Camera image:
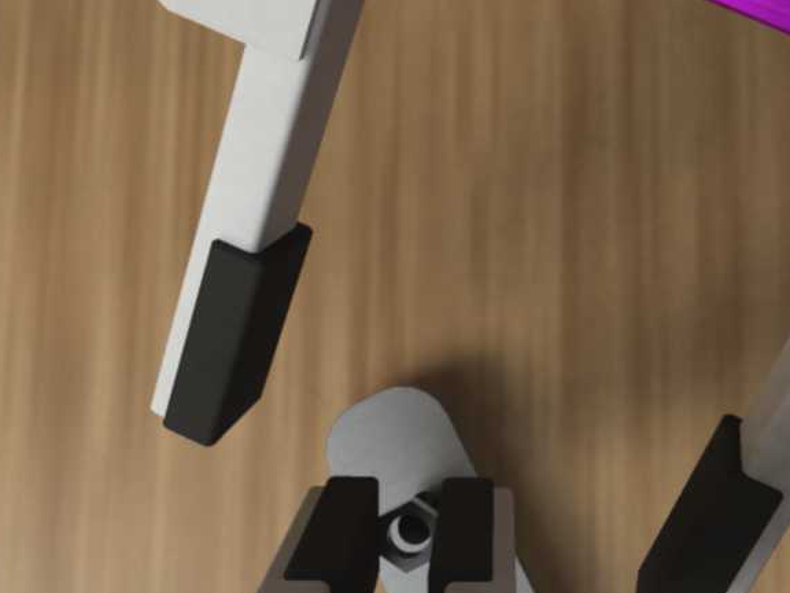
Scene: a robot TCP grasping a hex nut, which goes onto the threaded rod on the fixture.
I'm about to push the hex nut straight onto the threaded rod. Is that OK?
Yes. It's lined up and straight, so push it straight on.

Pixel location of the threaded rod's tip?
[414, 527]

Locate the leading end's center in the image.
[411, 530]

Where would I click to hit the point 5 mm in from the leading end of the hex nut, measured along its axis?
[408, 536]

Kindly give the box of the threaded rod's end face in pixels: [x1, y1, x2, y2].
[397, 509, 432, 545]

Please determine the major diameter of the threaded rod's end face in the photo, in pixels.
36

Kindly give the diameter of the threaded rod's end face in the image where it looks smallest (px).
35

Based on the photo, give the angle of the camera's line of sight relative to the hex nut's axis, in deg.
11

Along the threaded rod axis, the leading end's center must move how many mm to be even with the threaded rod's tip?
Can't tell exactly when looking along the axis: roughly 0 to 17 mm. A look from the side would help.

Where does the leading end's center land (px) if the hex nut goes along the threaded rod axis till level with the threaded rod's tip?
[413, 526]
